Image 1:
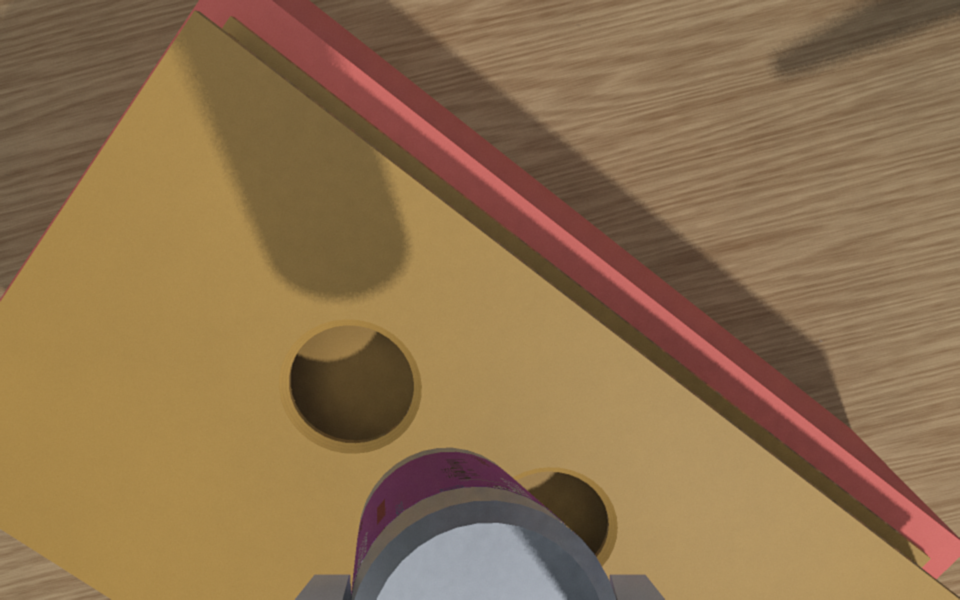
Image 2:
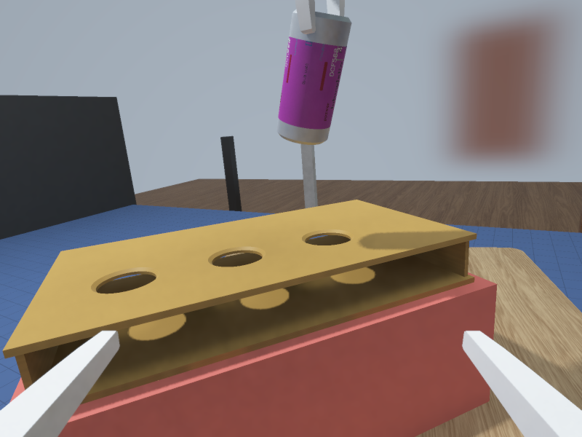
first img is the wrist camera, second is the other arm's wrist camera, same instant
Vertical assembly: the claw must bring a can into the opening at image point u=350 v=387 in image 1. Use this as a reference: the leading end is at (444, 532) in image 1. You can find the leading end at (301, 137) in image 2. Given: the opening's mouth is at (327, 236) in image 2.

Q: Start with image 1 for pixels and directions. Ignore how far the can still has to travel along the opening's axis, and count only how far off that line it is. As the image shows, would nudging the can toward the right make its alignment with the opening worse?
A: Yes
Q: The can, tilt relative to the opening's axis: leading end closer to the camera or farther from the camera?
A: Farther
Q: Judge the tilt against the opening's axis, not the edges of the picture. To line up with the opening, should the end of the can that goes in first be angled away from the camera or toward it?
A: toward
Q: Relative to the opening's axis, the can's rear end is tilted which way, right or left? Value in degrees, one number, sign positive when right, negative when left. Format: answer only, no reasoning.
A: 2
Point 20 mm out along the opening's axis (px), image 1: (337, 420)
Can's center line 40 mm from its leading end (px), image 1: (467, 592)
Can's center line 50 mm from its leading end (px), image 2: (318, 39)
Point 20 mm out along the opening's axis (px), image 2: (326, 207)
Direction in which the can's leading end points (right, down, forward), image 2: [-0.15, 0.86, 0.48]
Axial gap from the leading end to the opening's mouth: 66.5 mm
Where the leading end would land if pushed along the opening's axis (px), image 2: (309, 249)
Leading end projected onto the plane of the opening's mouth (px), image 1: (455, 392)
